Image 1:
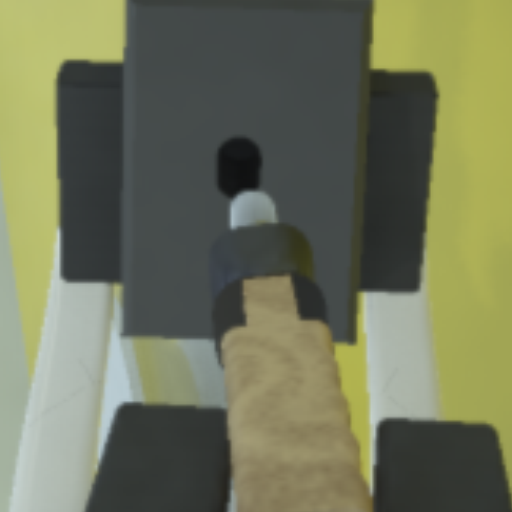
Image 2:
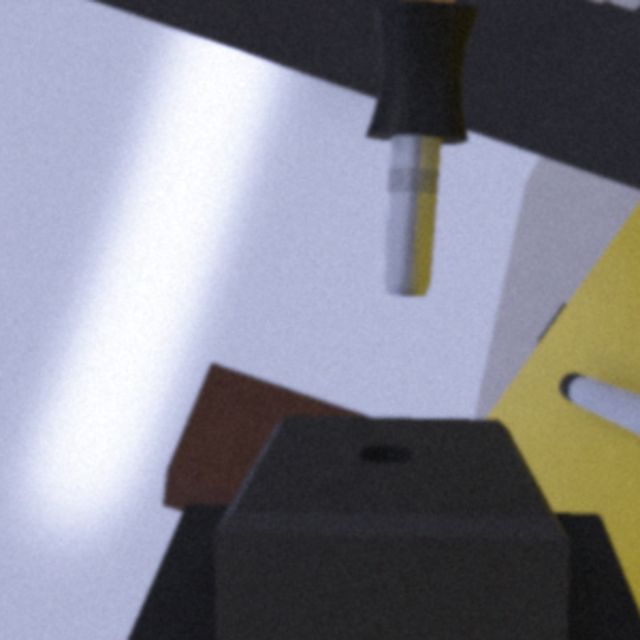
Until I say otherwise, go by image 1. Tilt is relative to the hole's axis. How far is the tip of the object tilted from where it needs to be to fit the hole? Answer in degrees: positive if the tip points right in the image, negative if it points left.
-3.4°
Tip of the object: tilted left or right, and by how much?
Left by 3.4°
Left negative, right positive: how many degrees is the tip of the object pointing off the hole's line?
-3.4°
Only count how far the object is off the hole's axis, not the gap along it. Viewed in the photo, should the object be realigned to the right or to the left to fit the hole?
Left
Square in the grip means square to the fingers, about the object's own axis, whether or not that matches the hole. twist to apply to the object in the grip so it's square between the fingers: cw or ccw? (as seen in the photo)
cw
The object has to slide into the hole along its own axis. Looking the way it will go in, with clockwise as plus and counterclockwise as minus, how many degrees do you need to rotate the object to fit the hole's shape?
+6.9°
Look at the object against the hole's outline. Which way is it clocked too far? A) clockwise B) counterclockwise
B
